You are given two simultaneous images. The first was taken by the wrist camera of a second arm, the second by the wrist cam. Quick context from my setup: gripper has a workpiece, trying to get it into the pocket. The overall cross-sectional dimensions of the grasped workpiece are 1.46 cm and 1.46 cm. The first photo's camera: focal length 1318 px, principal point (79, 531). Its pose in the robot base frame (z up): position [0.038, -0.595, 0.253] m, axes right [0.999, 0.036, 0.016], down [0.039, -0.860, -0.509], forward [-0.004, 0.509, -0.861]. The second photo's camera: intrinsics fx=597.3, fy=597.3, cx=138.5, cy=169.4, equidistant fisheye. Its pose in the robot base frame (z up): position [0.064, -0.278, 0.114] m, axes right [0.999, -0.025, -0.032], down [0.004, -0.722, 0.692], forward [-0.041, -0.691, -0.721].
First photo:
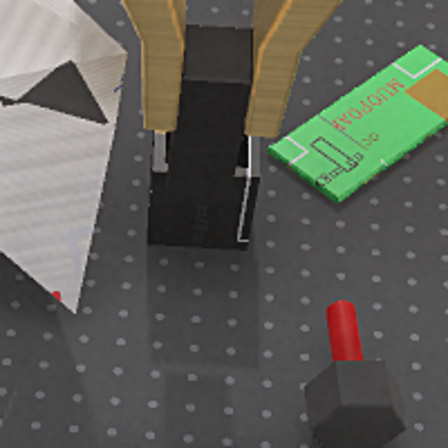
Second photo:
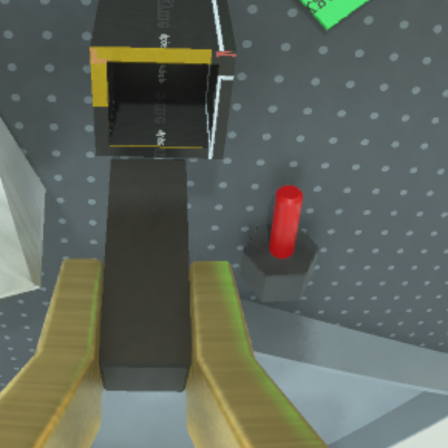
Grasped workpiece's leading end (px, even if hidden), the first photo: (197, 179)
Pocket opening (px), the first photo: (207, 135)
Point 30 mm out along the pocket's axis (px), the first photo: (220, 33)
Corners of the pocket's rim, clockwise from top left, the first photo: (167, 104), (248, 109), (248, 167), (164, 162)
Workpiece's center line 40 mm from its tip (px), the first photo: (216, 59)
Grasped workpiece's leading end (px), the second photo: (148, 179)
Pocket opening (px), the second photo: (161, 107)
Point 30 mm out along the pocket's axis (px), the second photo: (160, 229)
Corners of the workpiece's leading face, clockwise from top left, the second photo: (114, 158), (182, 159), (179, 198), (116, 197)
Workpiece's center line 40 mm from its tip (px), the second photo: (144, 367)
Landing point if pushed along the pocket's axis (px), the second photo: (148, 172)
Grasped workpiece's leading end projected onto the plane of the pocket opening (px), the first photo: (197, 186)
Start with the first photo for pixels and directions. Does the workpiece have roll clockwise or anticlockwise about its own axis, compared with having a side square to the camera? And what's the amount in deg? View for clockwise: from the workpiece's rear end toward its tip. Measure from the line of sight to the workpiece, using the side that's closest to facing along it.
Anticlockwise, 6 deg
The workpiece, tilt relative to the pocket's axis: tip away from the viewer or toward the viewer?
Away
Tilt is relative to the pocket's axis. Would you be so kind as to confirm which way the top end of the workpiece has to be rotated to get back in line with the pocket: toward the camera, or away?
Away
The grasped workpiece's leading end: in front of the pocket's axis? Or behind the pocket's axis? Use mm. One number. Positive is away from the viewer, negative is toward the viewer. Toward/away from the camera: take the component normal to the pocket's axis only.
-17
